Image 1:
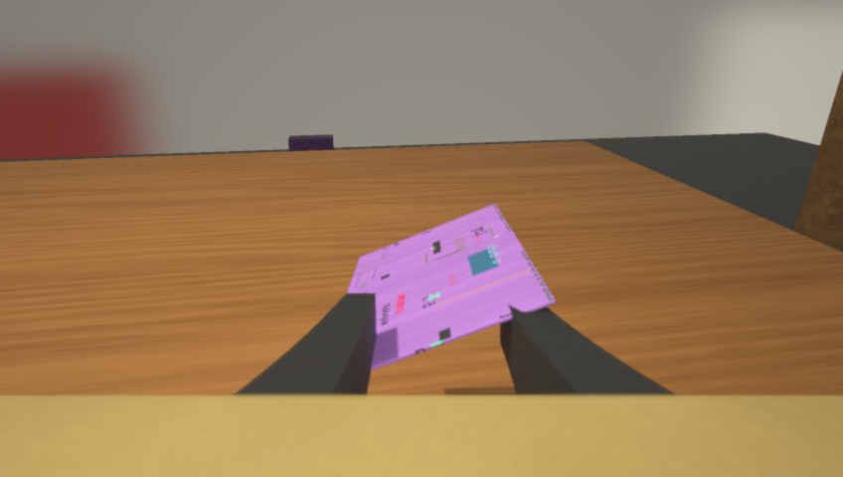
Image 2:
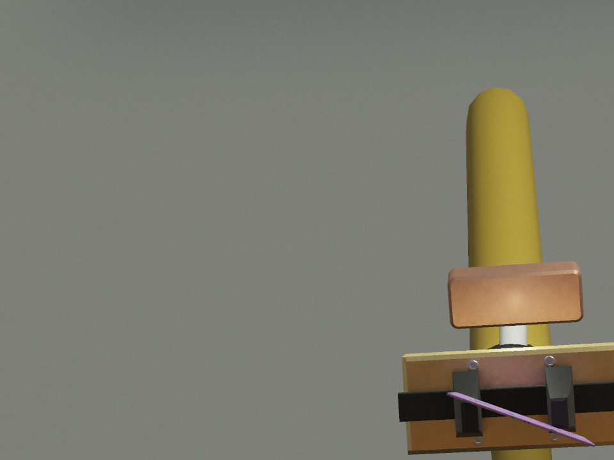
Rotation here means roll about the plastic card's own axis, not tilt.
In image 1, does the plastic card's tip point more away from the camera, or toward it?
away
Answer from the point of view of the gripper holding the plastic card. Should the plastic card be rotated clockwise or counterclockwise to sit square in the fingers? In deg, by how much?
22 degrees clockwise
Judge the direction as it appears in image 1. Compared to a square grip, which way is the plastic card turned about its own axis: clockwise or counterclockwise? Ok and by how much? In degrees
22 degrees counterclockwise
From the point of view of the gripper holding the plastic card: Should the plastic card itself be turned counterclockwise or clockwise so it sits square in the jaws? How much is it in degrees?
22 degrees clockwise
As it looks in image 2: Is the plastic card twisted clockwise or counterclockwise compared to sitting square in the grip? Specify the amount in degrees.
22 degrees clockwise
